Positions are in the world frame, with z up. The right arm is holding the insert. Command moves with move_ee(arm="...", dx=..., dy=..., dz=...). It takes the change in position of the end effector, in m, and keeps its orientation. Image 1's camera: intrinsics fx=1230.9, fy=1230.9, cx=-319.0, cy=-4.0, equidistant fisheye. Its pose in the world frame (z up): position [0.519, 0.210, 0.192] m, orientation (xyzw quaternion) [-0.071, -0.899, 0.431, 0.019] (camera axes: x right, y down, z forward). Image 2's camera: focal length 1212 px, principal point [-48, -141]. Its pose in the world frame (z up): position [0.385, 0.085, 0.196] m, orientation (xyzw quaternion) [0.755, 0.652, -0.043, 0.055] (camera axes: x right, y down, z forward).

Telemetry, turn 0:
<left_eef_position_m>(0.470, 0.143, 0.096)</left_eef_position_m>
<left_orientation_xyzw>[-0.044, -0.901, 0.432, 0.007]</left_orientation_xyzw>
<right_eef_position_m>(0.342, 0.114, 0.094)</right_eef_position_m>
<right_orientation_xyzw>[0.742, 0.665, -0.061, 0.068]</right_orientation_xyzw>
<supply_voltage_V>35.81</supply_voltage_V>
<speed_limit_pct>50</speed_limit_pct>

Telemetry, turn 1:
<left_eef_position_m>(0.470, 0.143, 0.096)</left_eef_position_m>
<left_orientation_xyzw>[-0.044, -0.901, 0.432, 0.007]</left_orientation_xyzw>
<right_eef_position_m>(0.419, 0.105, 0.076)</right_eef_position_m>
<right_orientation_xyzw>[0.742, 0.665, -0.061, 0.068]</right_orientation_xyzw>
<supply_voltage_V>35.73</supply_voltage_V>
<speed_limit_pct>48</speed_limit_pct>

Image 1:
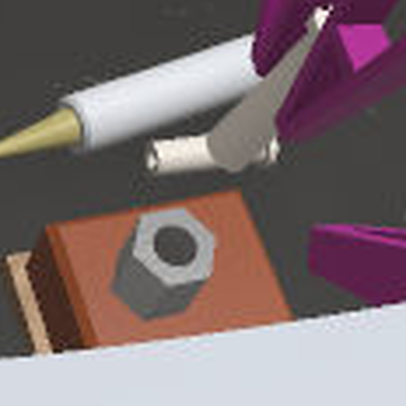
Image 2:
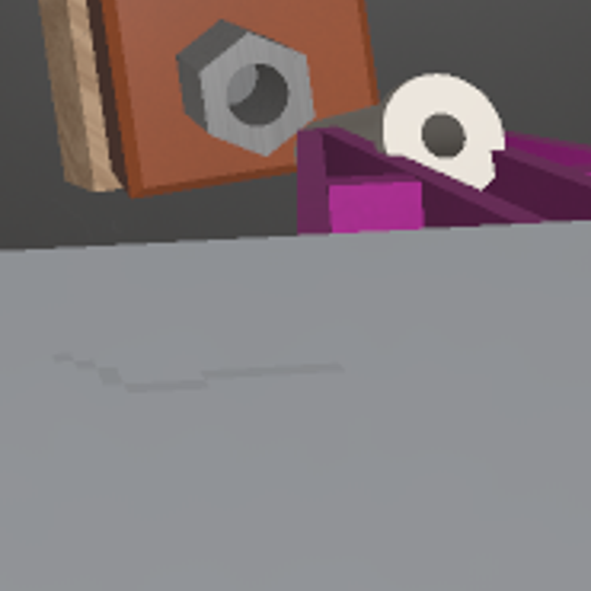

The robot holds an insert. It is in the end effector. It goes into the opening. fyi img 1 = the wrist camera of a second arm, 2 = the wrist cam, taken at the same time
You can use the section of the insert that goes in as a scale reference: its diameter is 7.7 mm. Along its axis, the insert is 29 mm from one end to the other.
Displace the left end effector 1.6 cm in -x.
move_ee(arm="left", dx=-0.016, dy=0.000, dz=0.000)
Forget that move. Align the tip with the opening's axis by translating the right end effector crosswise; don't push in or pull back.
move_ee(arm="right", dx=-0.001, dy=0.001, dz=0.000)
